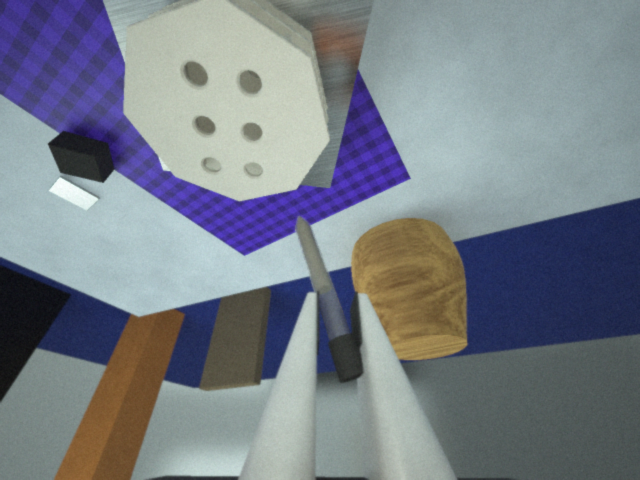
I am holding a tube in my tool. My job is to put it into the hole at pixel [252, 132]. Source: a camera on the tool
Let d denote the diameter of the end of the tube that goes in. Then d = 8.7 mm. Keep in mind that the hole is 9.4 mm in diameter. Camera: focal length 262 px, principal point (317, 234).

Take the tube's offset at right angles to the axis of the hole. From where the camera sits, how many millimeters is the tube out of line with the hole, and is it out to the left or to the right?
29 mm, to the right

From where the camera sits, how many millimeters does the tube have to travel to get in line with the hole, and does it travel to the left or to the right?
29 mm, to the left

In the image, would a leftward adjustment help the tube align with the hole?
Yes

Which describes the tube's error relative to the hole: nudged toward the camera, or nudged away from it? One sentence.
It's nudged away from the camera.

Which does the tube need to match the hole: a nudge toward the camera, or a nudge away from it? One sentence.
It needs a nudge toward the camera.

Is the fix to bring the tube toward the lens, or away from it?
Toward the lens, 30 mm.

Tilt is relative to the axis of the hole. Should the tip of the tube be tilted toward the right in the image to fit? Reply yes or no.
yes

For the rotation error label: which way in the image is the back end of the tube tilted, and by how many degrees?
Right, 16°
